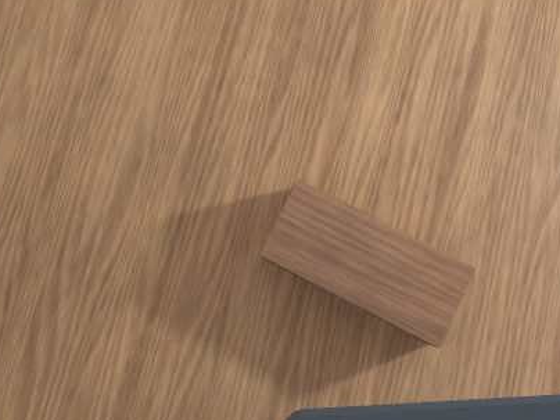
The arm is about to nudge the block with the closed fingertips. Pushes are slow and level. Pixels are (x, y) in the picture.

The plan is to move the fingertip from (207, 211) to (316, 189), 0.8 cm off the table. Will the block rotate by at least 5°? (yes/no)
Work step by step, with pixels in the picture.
In the picture, it goes mostly right.
The center of mass is at (364, 262).
The push's line passes above the center of mass.
Pushing right, above the center of mass, turns it clockwise.
Answer: yes
